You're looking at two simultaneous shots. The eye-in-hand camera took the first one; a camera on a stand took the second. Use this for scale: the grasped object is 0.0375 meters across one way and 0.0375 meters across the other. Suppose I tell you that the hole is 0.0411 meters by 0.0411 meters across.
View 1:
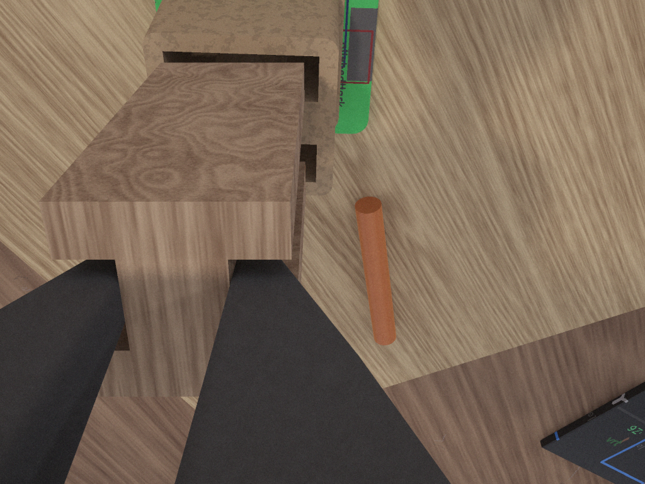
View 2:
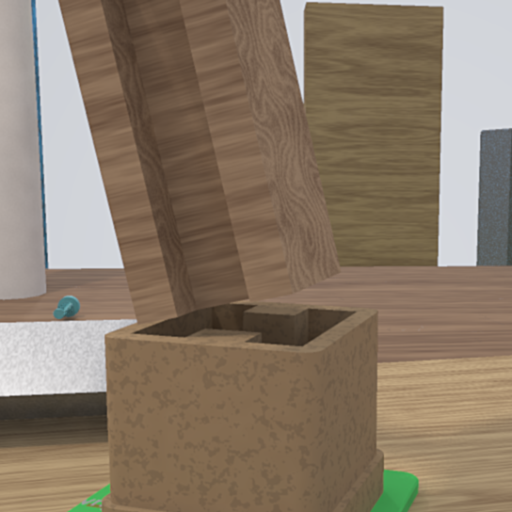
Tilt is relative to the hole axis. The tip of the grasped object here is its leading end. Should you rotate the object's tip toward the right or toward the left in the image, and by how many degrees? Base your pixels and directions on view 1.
Toward the left, 2°

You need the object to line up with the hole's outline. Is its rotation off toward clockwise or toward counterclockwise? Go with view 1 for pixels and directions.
It's off toward counterclockwise.

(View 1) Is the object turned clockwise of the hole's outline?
No.

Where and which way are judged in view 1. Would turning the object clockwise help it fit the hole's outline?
Yes.

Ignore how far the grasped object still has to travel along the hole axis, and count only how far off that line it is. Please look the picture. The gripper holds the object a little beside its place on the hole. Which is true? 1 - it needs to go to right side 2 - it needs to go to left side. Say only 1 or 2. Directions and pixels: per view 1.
1

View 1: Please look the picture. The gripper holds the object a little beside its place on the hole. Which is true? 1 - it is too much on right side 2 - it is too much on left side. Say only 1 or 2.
2

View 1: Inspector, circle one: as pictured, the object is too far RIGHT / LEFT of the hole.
Left

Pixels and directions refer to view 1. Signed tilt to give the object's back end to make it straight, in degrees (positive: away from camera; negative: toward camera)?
+14°

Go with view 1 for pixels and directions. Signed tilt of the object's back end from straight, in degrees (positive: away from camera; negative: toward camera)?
-14°
